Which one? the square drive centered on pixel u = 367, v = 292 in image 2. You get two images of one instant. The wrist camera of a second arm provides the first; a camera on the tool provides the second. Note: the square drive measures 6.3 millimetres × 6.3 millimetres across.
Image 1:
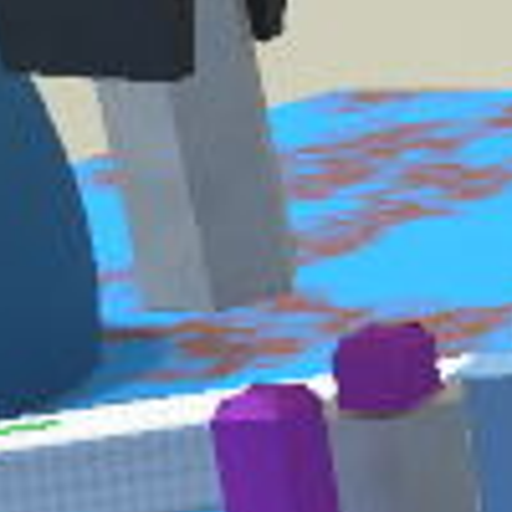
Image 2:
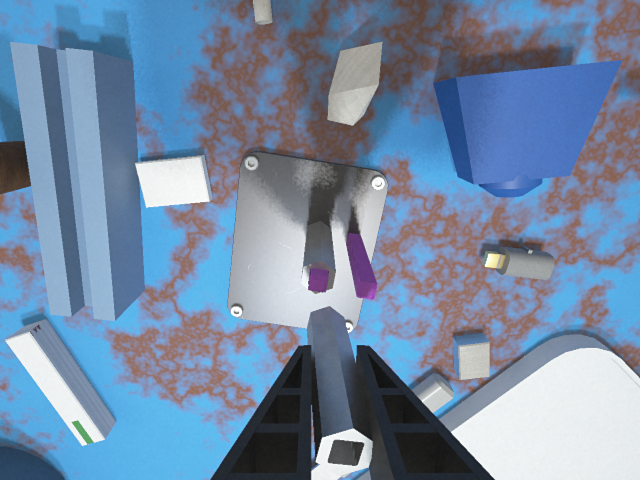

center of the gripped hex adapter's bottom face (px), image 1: [224, 290]
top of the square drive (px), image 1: [262, 390]
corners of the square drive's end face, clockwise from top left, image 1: [214, 400], [252, 380], [310, 380], [273, 400]
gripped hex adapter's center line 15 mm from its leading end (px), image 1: [185, 112]
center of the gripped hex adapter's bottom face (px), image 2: [325, 322]
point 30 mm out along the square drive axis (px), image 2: [382, 347]
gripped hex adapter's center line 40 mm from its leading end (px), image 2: [340, 419]
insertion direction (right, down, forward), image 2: [0.02, -0.31, 0.95]
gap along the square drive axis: 4.6 mm
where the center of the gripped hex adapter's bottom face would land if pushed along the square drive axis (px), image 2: [325, 315]
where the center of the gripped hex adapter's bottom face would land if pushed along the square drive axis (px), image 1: [233, 345]
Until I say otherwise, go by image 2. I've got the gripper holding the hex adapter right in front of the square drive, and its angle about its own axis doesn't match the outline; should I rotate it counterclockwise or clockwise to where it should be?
Rotate it 3° counterclockwise.
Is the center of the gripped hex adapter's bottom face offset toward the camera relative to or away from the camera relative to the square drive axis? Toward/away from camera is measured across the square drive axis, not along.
away
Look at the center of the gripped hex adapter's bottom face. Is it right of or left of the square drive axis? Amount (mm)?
left, 15.7 mm
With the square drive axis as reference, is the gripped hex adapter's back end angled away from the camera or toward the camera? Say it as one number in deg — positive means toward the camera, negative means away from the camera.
-1
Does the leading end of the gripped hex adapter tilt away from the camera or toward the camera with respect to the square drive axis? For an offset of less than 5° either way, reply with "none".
none
